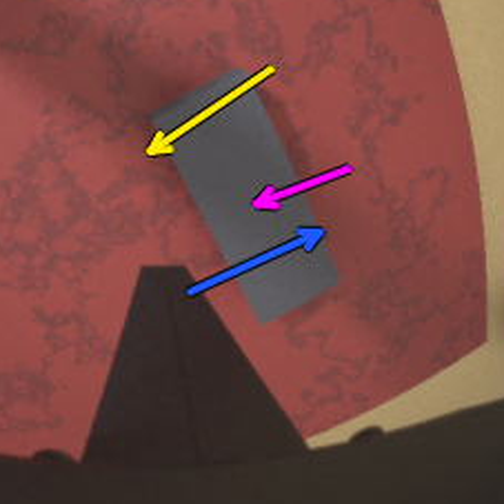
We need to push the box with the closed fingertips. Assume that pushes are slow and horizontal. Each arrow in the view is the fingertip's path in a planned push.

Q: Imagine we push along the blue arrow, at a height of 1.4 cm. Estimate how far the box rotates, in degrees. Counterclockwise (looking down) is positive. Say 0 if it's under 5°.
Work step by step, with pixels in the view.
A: The push goes from (190, 291) to (319, 232).
In the view, it goes mostly right.
The center of mass is at (250, 202).
The push's line passes below the center of mass.
Pushing right, below the center of mass, turns it counterclockwise.
Answer: 43
